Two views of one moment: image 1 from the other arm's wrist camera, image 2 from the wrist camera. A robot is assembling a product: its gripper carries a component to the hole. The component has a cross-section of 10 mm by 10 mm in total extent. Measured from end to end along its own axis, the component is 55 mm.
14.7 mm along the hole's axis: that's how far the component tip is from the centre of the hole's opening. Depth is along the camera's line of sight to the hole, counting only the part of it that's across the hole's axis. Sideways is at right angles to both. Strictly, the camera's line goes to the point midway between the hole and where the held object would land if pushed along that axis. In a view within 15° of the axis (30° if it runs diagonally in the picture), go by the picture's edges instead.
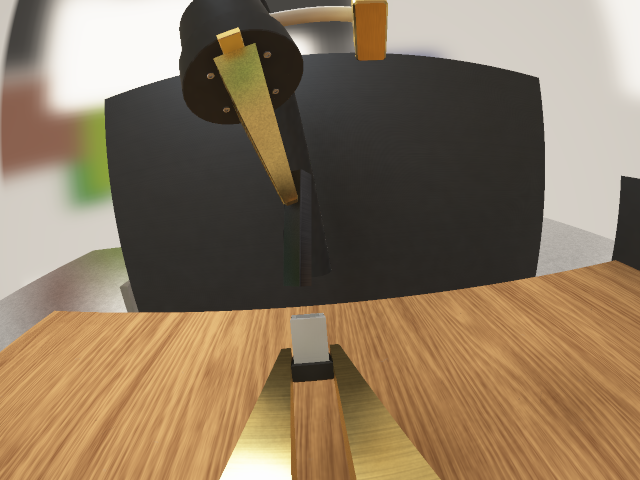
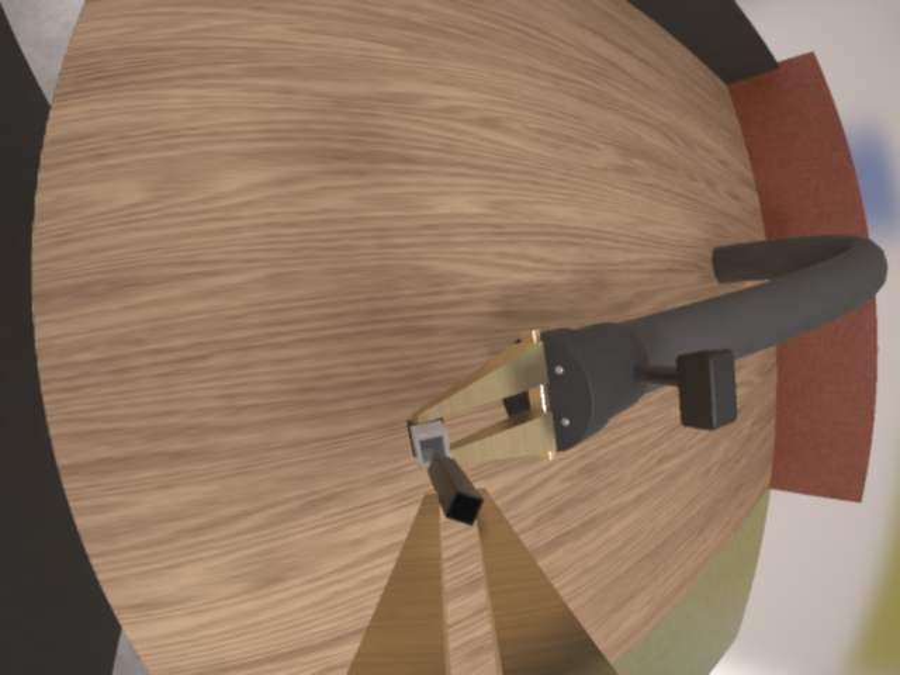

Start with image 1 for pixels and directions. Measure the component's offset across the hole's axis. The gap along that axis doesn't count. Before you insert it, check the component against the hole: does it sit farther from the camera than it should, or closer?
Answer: Closer

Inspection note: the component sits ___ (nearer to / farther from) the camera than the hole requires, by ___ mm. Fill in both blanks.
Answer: Nearer to, 1 mm

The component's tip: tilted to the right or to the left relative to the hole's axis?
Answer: Left

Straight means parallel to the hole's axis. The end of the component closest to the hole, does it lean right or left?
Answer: It leans left.

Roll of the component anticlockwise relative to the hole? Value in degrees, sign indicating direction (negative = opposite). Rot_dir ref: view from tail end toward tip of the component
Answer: -33

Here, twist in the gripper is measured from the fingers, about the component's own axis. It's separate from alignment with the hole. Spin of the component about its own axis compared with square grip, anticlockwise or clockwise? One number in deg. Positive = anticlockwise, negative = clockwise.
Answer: -28

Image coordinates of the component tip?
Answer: (297, 285)

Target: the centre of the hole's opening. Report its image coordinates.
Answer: (307, 315)

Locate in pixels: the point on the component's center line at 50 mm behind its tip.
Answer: (298, 183)

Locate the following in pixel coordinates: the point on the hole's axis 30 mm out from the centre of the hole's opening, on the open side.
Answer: (302, 253)

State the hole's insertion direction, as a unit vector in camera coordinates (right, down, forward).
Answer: [0.08, 0.99, -0.10]

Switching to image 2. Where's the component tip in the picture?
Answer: (441, 465)

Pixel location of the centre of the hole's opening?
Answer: (433, 449)

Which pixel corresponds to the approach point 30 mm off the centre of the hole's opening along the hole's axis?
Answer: (441, 470)

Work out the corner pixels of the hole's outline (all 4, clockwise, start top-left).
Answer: (418, 440), (442, 435), (446, 458), (423, 462)

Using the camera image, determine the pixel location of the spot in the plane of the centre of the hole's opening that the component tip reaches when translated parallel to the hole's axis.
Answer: (436, 455)

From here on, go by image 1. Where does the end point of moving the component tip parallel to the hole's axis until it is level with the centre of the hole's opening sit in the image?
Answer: (300, 316)
